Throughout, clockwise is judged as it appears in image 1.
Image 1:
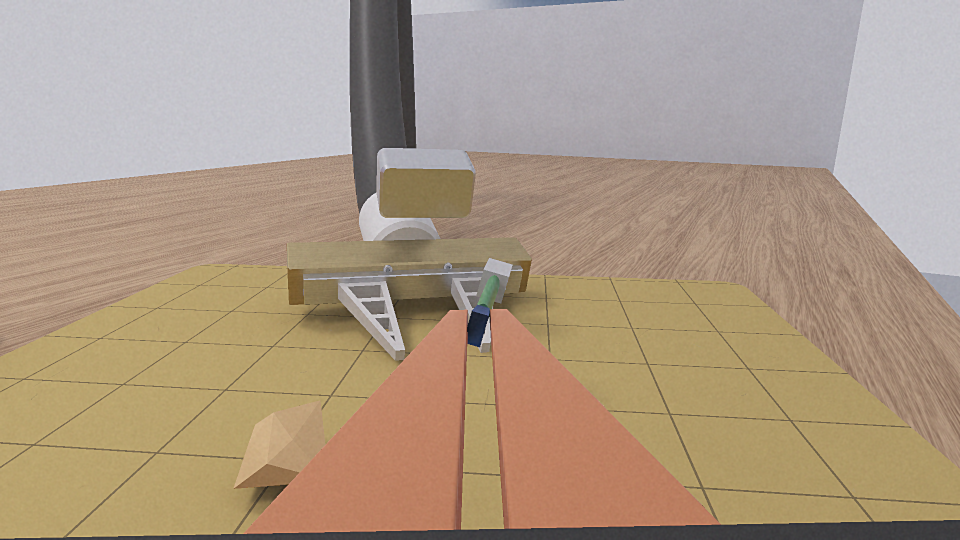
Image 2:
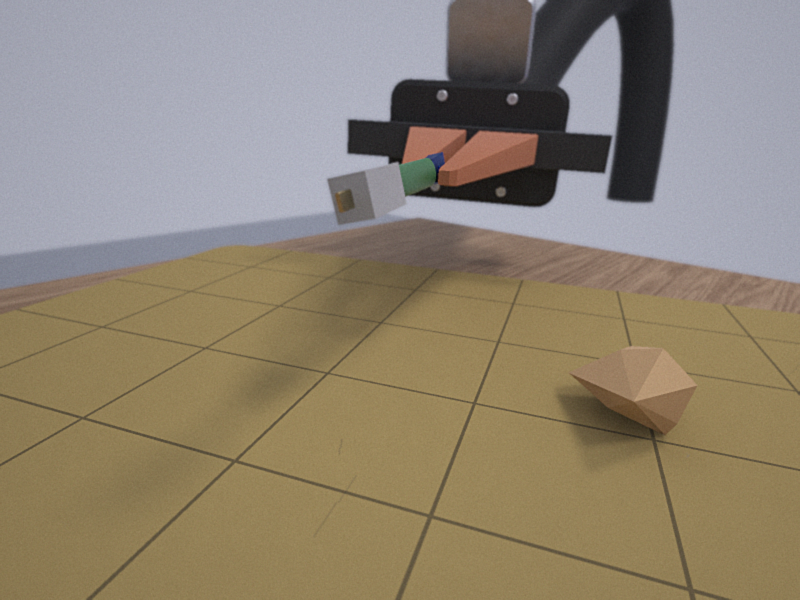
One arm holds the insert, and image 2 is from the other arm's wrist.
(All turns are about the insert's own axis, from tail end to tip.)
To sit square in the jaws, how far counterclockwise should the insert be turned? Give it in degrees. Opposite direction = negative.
16
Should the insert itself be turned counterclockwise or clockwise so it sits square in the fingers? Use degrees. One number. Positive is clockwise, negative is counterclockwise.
-16
